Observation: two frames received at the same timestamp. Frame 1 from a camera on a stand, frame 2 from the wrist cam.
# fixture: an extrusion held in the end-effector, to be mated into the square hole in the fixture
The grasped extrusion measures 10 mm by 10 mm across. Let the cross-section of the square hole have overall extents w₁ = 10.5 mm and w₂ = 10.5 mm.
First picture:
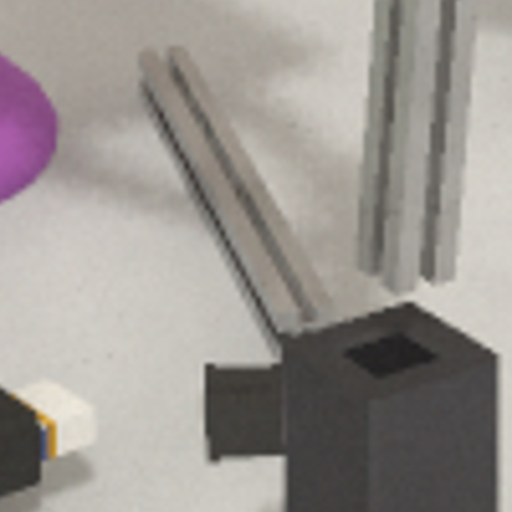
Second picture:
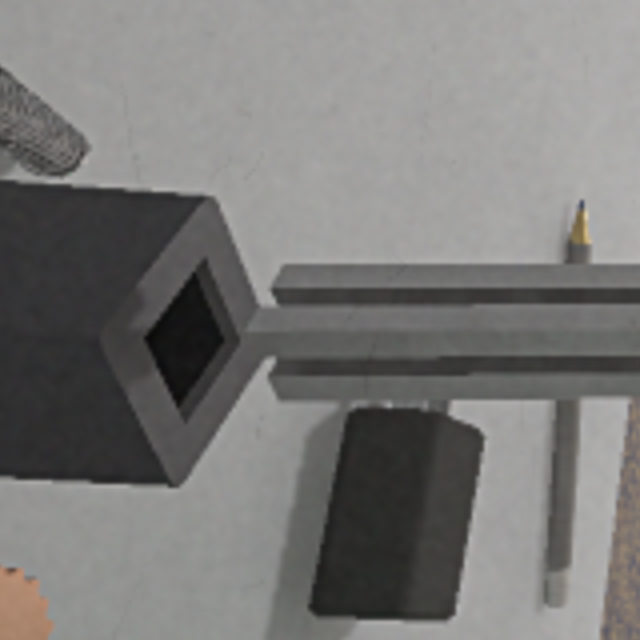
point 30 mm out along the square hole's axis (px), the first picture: (391, 144)
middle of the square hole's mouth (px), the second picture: (195, 340)
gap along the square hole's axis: 10 mm
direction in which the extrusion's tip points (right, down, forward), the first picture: [-0.09, 0.97, 0.22]
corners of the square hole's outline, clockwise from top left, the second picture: (203, 269), (234, 341), (186, 412), (151, 338)
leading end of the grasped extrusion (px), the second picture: (281, 333)
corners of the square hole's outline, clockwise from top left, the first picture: (337, 346), (400, 326), (443, 353), (380, 374)

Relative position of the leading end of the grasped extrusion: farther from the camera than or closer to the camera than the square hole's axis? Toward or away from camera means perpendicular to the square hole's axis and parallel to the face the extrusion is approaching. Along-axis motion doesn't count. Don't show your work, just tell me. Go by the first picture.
farther
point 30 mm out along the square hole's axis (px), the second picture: (498, 359)

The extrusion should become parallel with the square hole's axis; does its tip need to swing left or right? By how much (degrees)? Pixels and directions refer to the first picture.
4° right

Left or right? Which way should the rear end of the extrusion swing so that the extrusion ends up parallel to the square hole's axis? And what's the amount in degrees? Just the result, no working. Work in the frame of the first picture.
4° left
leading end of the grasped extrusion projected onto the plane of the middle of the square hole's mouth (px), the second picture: (177, 326)
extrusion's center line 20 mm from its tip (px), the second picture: (488, 332)
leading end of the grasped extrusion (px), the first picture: (404, 273)
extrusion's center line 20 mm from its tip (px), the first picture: (415, 138)

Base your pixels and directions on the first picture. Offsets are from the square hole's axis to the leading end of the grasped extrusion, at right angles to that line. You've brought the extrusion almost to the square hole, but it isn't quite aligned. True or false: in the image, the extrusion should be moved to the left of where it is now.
True

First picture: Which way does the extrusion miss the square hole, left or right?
right
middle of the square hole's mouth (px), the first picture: (390, 349)
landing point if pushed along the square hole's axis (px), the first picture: (404, 339)

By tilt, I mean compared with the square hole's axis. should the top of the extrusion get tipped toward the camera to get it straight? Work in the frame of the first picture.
no

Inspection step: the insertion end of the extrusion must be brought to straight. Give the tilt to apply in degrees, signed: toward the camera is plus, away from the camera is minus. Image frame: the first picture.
2°
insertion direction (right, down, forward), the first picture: [-0.01, 0.98, 0.19]

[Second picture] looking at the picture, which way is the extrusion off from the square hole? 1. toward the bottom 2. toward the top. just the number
2

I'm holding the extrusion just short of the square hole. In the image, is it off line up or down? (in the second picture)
up
